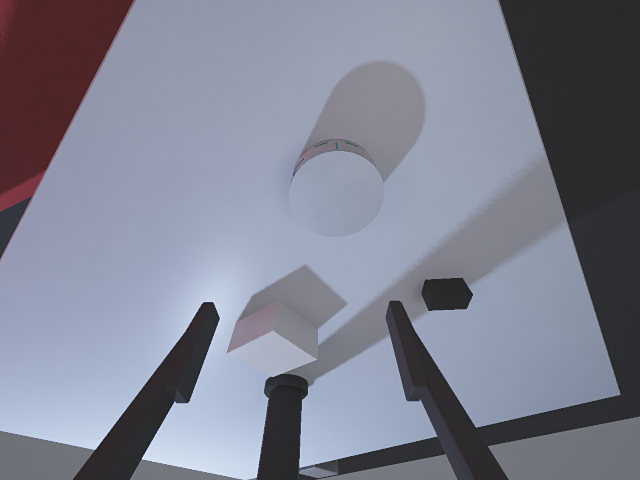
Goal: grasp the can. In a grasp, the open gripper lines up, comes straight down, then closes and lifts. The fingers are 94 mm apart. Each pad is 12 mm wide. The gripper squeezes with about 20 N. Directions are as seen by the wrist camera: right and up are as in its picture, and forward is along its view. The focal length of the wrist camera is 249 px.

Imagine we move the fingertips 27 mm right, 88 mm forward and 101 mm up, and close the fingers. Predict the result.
It's held firmly, and lifts cleanly.

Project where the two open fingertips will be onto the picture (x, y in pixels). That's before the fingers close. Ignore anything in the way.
(286, 171) and (390, 170)

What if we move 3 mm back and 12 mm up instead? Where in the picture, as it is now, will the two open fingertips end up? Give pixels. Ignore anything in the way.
(215, 290) and (388, 289)

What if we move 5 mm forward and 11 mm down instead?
(221, 326) and (384, 325)

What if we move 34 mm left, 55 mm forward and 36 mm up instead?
(202, 243) and (323, 242)

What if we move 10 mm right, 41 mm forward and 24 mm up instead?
(254, 260) and (385, 259)

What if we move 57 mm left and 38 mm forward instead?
(158, 295) and (291, 294)

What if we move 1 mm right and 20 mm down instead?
(218, 345) and (388, 344)

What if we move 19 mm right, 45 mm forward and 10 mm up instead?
(268, 279) and (395, 278)

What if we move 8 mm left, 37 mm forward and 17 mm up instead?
(227, 271) and (361, 270)
